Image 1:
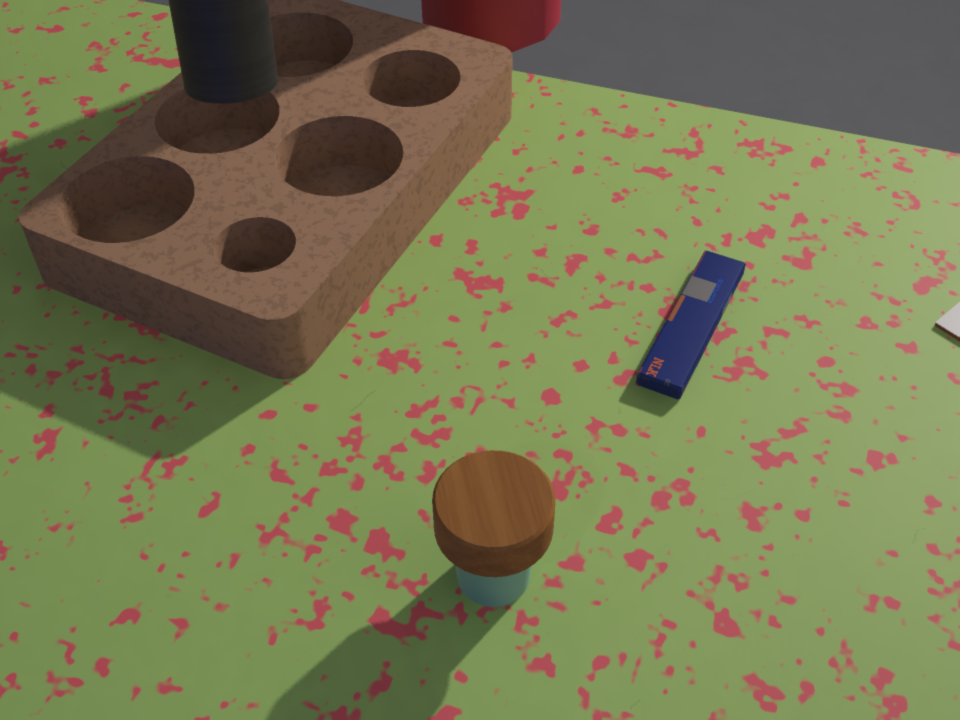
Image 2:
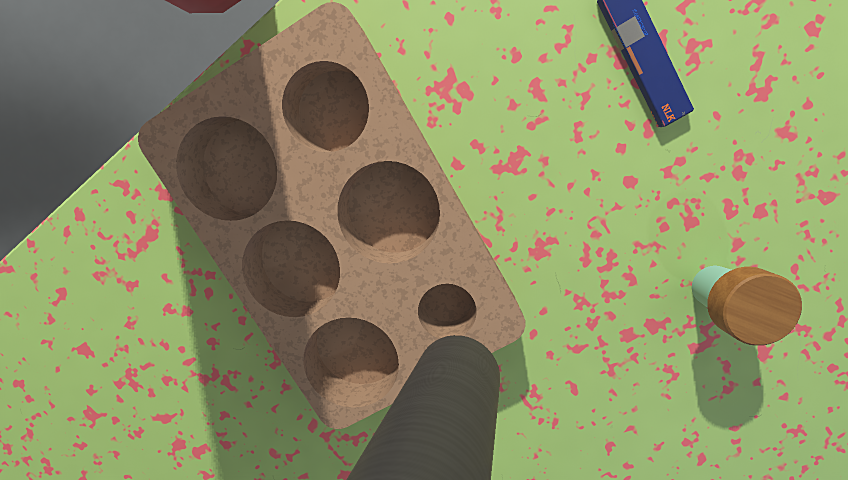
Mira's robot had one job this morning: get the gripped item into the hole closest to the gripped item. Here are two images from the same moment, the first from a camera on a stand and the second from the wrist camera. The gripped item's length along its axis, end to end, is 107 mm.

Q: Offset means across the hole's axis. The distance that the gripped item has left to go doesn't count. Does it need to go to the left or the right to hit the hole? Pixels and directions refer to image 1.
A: left
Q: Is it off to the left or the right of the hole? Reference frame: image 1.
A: right
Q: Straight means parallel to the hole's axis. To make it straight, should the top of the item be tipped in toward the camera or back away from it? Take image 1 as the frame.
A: It should be tipped 10 degrees in toward the camera.
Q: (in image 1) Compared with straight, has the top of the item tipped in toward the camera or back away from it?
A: It has tipped 10 degrees back away from the camera.
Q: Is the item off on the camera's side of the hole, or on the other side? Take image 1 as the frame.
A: the camera's side
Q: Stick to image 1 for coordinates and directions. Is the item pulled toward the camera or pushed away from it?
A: pulled
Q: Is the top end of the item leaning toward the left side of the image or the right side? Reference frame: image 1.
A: Right side
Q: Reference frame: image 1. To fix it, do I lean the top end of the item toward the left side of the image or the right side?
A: Left side
